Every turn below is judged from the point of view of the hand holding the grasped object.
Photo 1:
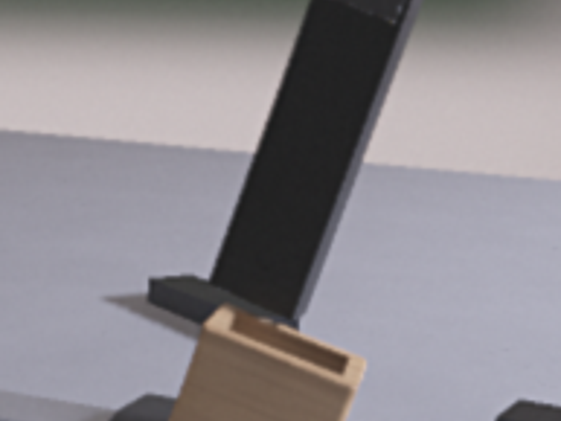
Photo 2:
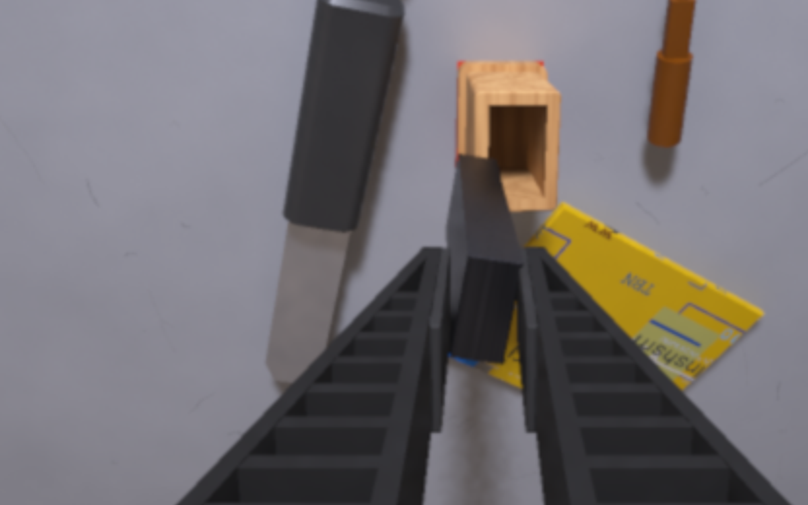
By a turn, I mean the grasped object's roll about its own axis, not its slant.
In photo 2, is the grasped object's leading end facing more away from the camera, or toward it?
away
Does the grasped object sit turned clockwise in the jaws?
yes
